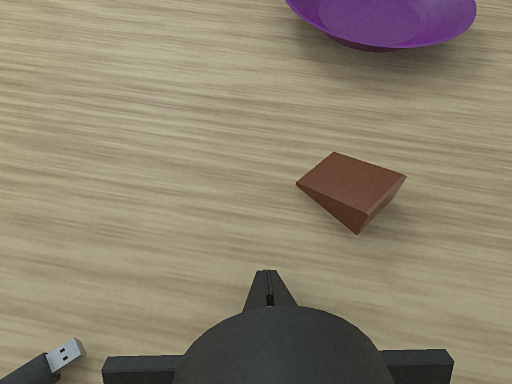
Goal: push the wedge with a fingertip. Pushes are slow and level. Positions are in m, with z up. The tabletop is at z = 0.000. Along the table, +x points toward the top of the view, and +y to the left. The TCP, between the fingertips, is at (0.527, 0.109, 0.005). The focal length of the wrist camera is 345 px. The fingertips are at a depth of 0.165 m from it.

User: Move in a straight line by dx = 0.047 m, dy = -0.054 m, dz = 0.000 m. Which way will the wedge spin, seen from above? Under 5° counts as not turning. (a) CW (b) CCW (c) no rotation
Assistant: b

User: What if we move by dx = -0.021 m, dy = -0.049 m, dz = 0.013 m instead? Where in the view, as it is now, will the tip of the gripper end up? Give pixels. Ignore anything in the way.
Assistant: (385, 314)

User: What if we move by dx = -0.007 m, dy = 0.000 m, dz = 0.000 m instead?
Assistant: (266, 289)
